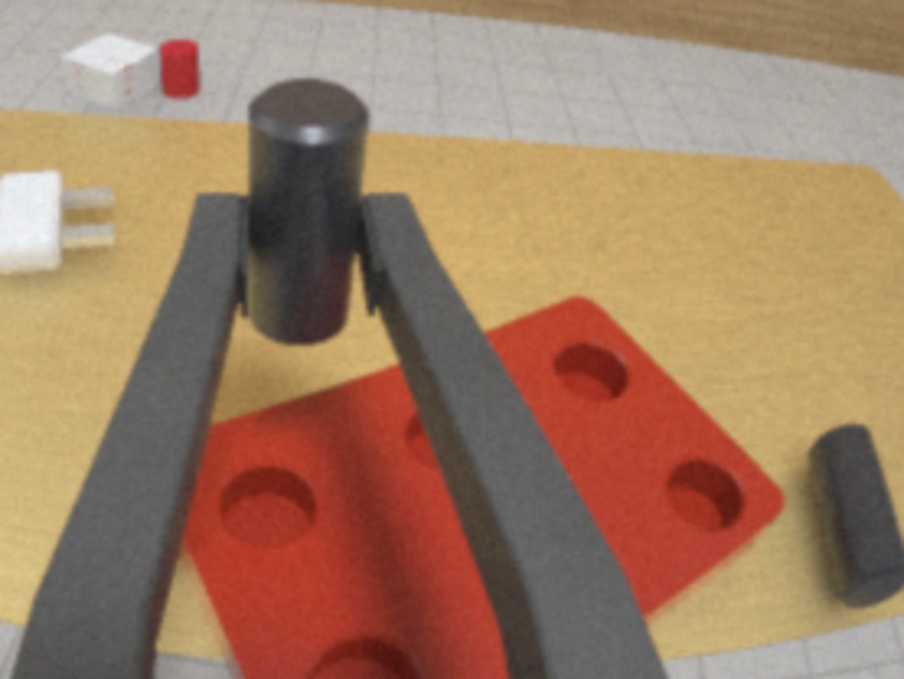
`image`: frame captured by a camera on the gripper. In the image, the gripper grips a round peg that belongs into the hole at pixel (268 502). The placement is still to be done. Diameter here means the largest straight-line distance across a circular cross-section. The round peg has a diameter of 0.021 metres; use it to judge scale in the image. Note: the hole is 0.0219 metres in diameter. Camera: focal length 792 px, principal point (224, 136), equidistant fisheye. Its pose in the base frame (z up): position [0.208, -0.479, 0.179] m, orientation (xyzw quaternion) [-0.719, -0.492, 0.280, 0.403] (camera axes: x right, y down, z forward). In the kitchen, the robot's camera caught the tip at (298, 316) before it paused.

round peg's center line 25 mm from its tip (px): (303, 220)
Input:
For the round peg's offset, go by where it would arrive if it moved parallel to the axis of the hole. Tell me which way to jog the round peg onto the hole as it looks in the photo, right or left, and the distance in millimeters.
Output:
Left, 4 millimeters
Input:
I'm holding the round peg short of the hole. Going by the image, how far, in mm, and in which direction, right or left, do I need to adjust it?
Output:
4 mm, left
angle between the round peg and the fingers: 90 deg
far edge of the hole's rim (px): (271, 464)
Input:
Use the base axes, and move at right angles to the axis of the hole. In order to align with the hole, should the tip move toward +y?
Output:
no
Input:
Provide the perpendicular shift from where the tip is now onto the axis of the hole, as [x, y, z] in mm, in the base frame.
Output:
[16.2, -12.3, 0.0]
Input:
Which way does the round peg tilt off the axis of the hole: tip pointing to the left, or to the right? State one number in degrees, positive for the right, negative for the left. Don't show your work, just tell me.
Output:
1
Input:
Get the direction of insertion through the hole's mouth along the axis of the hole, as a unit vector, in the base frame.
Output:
[0.00, 0.00, -1.00]
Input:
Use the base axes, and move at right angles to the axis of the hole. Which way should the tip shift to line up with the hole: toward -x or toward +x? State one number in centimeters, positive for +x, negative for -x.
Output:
1.6
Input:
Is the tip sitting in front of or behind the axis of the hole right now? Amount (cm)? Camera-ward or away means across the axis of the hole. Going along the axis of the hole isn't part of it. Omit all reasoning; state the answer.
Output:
2.0 cm behind
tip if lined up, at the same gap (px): (275, 388)
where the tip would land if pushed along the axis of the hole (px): (288, 434)
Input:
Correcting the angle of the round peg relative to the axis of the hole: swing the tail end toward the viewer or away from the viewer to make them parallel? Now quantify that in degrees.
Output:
0 deg
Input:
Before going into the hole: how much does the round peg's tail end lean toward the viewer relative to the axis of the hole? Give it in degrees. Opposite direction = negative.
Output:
0
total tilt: 1 deg
